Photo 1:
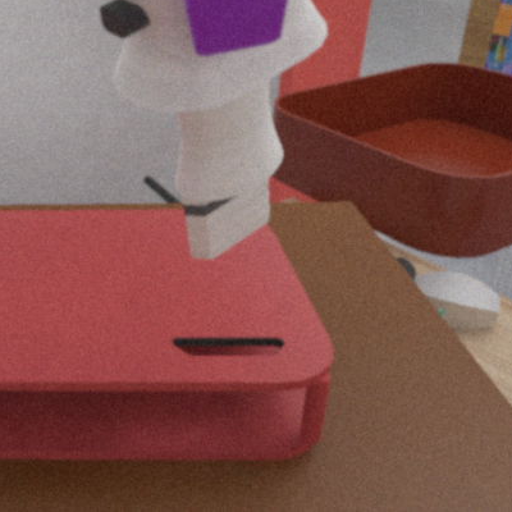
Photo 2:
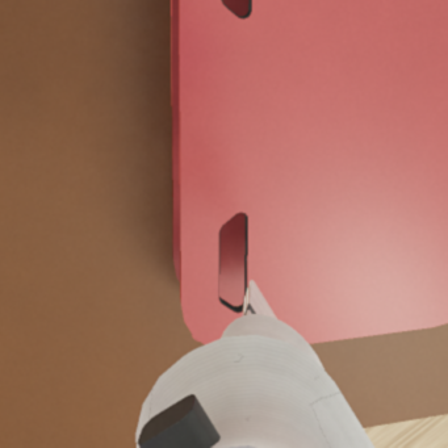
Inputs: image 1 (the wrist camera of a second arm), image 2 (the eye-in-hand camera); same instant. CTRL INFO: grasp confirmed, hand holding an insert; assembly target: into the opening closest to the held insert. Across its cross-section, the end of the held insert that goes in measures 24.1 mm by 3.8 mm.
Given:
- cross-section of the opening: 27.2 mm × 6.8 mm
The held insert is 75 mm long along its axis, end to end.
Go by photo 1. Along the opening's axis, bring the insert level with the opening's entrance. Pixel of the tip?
[225, 337]

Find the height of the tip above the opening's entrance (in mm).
29.0 mm

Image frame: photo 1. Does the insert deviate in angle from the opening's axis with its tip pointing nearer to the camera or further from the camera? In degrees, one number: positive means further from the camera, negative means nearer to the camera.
16.2

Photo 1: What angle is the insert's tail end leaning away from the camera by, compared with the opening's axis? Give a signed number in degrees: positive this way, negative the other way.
-16.2

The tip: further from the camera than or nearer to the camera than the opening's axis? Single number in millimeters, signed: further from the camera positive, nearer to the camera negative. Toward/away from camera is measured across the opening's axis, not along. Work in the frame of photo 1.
3.5

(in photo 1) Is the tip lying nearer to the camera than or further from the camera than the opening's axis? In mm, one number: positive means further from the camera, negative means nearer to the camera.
3.5

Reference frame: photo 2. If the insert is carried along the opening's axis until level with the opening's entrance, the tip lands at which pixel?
[247, 262]

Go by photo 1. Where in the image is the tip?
[235, 236]

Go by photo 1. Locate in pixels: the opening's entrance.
[229, 346]

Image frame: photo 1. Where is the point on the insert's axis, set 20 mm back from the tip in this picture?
[229, 171]

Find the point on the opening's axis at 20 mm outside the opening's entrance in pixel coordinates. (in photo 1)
[236, 277]

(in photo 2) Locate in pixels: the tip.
[274, 330]

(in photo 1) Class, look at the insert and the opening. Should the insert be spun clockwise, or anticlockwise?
clockwise

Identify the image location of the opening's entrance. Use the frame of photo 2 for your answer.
[233, 264]

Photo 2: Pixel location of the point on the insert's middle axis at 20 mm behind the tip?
[274, 377]

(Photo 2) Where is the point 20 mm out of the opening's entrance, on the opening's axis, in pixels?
[249, 309]

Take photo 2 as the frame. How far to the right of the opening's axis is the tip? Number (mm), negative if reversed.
3.5

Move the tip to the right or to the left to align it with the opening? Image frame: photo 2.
Left
